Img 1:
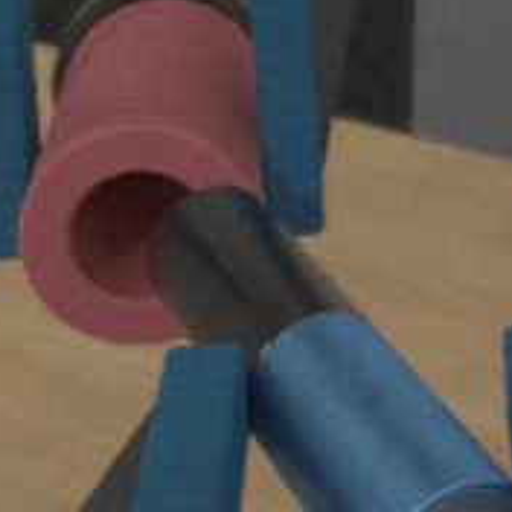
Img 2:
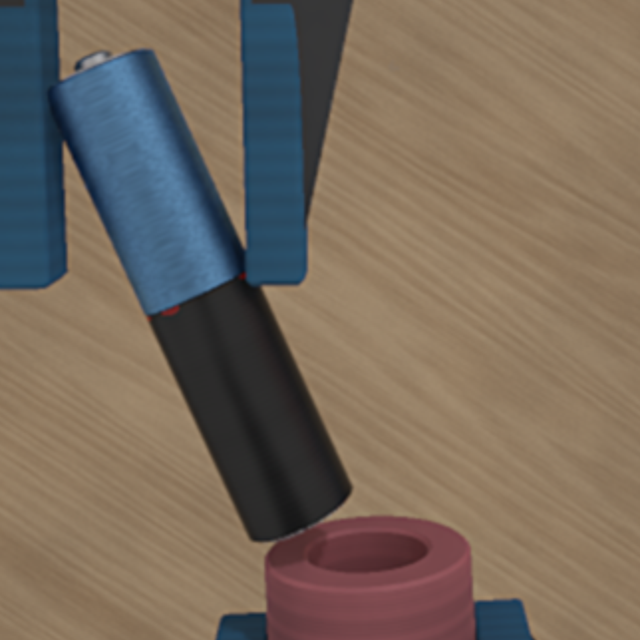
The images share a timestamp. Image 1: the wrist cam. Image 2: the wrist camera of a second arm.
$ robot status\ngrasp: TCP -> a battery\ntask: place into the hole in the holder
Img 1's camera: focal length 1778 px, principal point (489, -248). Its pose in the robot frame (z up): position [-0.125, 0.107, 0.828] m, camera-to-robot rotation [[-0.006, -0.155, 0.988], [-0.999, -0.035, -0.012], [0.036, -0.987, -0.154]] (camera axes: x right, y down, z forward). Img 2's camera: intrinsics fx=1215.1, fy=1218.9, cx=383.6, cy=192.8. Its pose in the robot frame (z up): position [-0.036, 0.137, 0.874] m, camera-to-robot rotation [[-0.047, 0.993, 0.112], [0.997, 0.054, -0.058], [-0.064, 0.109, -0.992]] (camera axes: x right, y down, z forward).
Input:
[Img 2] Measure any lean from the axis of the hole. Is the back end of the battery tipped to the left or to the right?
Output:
left
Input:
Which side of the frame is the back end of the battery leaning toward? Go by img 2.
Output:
Left
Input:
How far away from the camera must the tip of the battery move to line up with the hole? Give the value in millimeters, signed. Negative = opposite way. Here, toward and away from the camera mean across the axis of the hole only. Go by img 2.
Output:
0
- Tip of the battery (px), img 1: (210, 247)
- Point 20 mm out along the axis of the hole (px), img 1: (114, 374)
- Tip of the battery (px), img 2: (302, 515)
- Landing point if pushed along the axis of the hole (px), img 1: (212, 226)
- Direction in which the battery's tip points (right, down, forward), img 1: [-0.46, -0.17, 0.87]
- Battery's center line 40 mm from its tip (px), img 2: (116, 111)
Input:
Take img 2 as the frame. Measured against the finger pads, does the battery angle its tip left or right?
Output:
Right
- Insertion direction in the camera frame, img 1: [-0.10, -0.20, 0.97]
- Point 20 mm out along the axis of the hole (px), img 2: (356, 331)
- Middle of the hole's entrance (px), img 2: (367, 548)
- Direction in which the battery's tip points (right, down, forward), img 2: [0.41, 0.91, 0.06]
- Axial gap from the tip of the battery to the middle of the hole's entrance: 4 mm
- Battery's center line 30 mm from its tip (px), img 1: (364, 443)
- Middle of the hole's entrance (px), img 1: (139, 238)
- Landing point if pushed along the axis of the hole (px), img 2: (304, 553)
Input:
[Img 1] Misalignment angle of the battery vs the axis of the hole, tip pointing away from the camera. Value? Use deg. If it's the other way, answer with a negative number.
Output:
4
